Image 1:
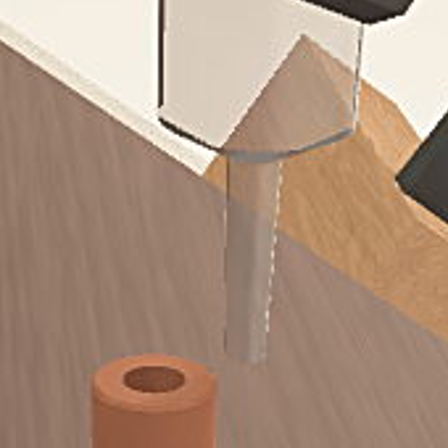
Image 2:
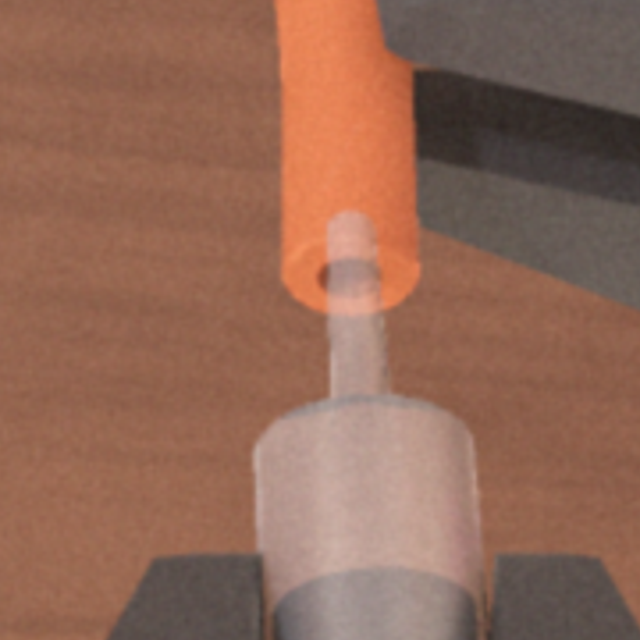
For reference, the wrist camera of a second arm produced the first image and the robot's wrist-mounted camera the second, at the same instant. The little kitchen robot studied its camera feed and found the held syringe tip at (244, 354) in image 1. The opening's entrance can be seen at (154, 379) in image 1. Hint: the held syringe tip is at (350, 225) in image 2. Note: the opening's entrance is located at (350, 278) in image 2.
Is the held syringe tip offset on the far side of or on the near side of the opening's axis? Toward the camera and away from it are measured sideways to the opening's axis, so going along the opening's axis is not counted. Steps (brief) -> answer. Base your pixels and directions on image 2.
Image 2: leading end at (350, 225), opening at (350, 278)
Image 1: leading end at (244, 354), opening at (154, 379)
Let g be the gap along the axis, d the offset away from image 2's camera, and s the offset to the right in image 2
s ≈ 0.1 mm
In image 2 it looks -4.0 mm out along the axis: 0.8 g + 0.6 d = -4.0
In image 1 it looks 7.9 mm across the axis (right is positive): -0.95 d + 0.33 s = 7.9
Solving: g = 1.2 mm, d = -8.3 mm
Answer: Near side
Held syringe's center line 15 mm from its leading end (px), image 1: (252, 186)
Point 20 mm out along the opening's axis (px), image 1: (154, 146)
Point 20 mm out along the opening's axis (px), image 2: (354, 491)
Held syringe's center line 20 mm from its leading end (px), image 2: (364, 447)
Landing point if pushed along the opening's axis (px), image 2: (350, 213)
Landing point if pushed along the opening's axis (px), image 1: (243, 367)
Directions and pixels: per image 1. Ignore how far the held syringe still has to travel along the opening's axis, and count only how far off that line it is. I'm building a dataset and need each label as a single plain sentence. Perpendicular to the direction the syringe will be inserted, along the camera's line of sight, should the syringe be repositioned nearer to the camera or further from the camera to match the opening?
It should be repositioned nearer to the camera.
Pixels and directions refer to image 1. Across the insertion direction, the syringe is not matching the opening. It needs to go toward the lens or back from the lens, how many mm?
Toward the lens, 2.9 mm.
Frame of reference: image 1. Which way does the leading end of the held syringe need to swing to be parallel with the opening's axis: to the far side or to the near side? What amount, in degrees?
2° to the near side
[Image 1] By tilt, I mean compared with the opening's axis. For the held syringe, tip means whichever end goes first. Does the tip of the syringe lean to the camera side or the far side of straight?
It leans to the far side, by 2°.
